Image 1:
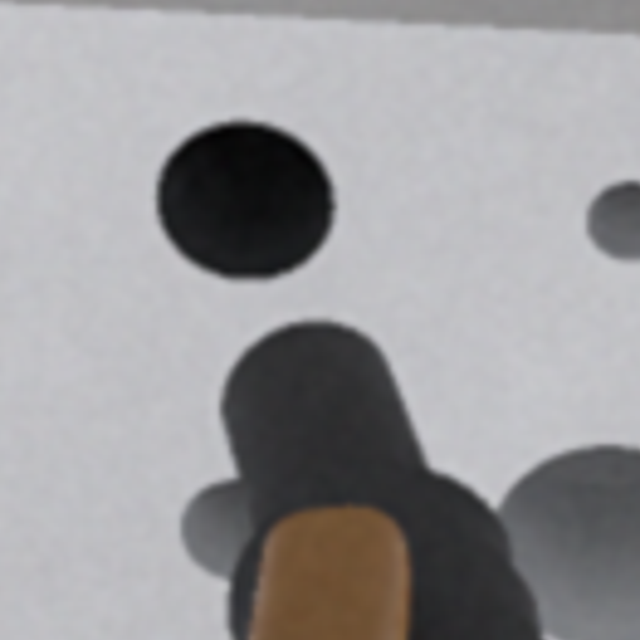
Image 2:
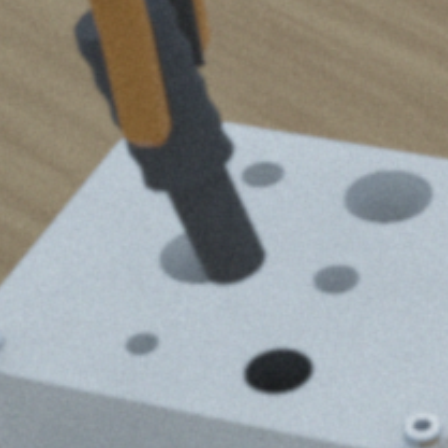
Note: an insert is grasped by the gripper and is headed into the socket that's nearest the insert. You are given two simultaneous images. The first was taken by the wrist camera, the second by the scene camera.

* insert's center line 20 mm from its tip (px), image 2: [186, 159]
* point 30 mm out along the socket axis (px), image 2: [255, 218]
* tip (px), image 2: [237, 266]
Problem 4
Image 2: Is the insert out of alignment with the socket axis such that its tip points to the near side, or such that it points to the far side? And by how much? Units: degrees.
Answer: near side, 6.8 degrees
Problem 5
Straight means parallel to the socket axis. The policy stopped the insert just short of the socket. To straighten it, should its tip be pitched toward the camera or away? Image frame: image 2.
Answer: Its tip should be pitched away from the camera.
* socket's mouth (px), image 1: [245, 202]
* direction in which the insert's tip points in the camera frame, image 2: [0.29, 0.76, 0.58]
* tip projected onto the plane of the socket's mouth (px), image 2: [252, 355]
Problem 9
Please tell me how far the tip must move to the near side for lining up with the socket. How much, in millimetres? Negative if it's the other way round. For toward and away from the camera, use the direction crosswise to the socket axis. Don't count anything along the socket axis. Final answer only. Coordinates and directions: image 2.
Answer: 5
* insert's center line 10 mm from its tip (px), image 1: [338, 490]
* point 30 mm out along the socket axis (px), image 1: [178, 474]
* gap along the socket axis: 18 mm
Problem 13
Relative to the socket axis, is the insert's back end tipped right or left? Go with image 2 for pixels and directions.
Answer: left
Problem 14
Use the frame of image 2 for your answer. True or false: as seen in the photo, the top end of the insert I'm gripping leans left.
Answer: True
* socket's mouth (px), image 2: [278, 371]
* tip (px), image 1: [306, 393]
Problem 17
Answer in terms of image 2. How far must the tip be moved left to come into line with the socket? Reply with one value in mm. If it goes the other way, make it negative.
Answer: -4
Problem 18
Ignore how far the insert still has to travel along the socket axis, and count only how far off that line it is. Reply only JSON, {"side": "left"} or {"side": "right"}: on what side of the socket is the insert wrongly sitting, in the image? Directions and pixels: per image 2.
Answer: {"side": "left"}
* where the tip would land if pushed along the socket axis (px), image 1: [334, 238]
